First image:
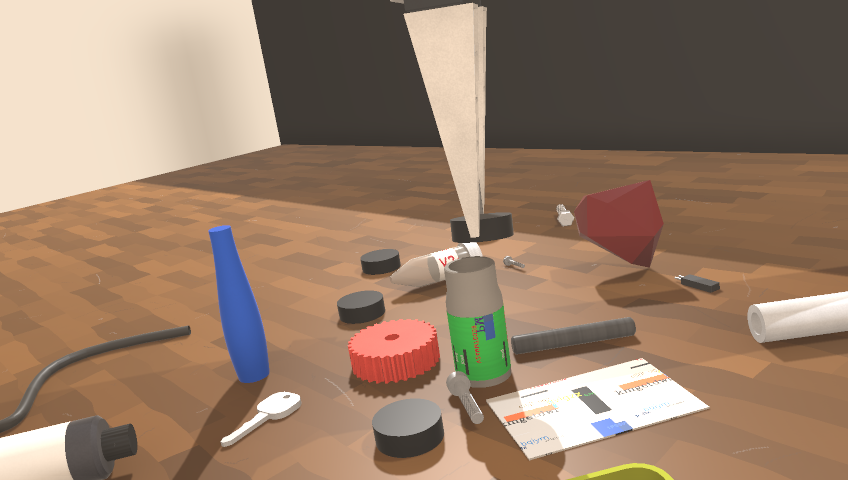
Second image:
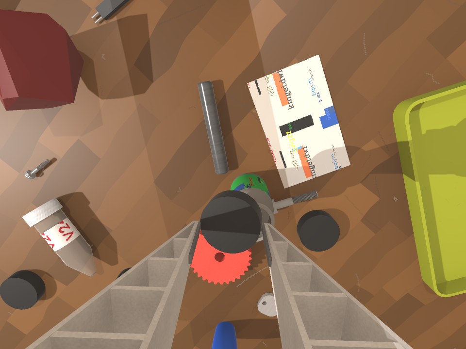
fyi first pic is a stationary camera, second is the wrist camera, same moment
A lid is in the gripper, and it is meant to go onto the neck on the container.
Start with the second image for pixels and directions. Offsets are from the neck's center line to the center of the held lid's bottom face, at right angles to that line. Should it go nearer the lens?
No
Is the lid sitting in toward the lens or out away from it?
in
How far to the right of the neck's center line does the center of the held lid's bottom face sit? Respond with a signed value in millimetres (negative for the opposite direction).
-11.0
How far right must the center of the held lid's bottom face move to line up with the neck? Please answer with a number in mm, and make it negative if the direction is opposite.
11.0
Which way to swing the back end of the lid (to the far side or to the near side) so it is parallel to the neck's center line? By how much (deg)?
far side, 1 degree
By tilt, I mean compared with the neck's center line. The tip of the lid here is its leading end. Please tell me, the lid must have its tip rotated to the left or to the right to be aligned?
To the left.
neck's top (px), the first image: (469, 264)
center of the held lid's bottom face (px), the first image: (482, 238)
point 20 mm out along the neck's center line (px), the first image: (464, 226)
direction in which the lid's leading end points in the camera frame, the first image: [0.12, 0.99, 0.11]
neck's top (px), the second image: (253, 223)
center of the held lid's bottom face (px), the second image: (233, 217)
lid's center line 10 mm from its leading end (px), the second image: (230, 224)
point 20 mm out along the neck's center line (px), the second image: (255, 239)
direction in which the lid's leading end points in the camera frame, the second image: [0.18, -0.25, 0.95]
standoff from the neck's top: 9.6 mm
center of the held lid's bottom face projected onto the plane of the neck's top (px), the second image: (233, 210)
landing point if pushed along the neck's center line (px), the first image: (485, 255)
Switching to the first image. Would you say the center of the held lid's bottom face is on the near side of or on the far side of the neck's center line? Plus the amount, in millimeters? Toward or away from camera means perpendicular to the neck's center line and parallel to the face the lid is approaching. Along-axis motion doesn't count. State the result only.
far side, 11.0 mm
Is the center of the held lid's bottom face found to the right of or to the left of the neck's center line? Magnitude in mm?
right, 8.7 mm
